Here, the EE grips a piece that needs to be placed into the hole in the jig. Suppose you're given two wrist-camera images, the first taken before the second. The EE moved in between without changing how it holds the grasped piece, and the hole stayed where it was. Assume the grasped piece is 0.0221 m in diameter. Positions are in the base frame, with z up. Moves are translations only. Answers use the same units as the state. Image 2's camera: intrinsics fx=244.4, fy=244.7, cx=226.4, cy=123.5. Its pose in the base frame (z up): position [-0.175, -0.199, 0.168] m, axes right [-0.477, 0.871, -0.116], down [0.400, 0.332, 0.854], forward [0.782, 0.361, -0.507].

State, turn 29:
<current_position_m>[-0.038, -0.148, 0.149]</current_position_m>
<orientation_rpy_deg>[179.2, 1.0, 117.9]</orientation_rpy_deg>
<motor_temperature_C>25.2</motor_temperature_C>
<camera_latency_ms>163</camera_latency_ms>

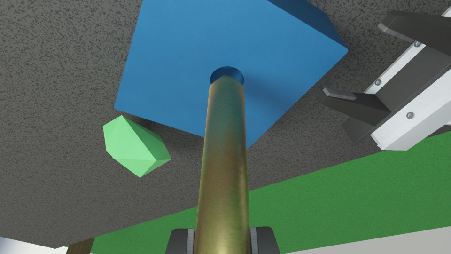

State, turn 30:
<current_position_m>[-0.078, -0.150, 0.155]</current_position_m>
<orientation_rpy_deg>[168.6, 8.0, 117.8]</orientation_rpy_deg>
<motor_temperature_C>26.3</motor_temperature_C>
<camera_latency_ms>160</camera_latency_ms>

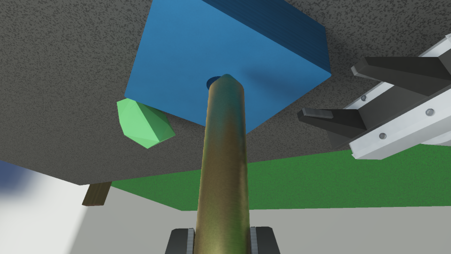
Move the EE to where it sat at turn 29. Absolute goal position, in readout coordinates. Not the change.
[-0.038, -0.148, 0.149]
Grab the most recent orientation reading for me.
[168.6, 8.0, 117.8]
